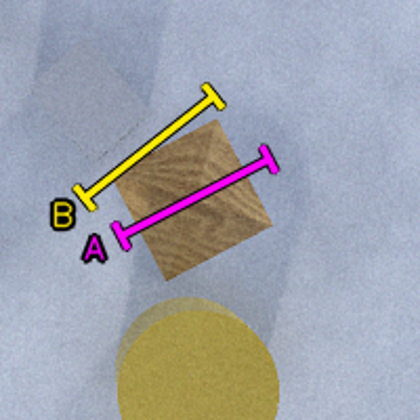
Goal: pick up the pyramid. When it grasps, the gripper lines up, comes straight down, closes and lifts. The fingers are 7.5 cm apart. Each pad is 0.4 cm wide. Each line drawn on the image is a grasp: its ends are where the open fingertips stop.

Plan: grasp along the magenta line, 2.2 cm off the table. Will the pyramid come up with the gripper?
No.
